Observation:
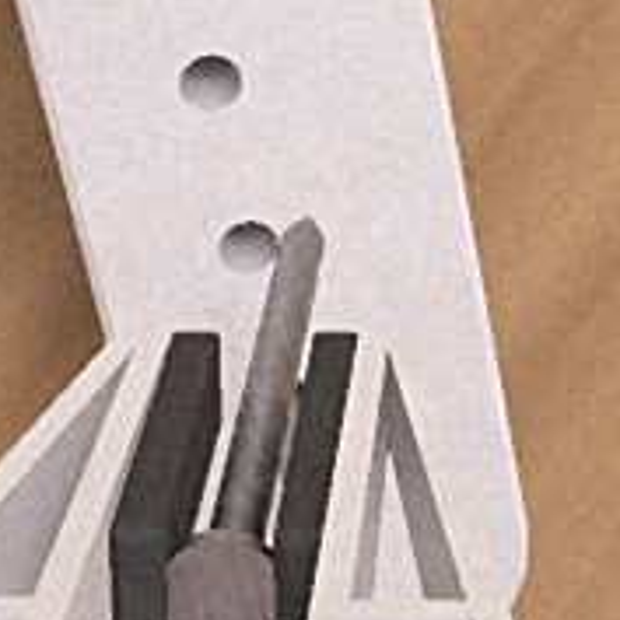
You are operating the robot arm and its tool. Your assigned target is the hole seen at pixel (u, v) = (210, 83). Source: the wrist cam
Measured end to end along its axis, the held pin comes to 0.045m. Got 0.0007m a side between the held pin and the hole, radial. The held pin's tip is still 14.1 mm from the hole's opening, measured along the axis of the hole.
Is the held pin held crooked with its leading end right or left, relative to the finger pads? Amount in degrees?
0 deg
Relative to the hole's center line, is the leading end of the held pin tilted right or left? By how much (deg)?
Right, 10 deg
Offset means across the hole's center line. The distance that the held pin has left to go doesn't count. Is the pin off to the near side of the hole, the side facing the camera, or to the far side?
far
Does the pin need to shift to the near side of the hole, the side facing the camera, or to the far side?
near
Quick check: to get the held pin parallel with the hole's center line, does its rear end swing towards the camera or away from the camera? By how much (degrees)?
Away, 11 deg
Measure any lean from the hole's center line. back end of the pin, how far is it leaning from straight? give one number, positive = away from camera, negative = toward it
-11°
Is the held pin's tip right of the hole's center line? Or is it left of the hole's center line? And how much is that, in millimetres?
Right, 4.2 mm
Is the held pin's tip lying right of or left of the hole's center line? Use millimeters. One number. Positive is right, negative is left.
+4.2
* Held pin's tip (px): (308, 217)
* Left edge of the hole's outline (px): (179, 90)
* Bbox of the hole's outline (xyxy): [179, 55, 242, 111]
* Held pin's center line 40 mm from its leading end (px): (234, 546)
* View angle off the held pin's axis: 22 deg
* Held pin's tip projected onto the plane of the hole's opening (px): (281, 107)
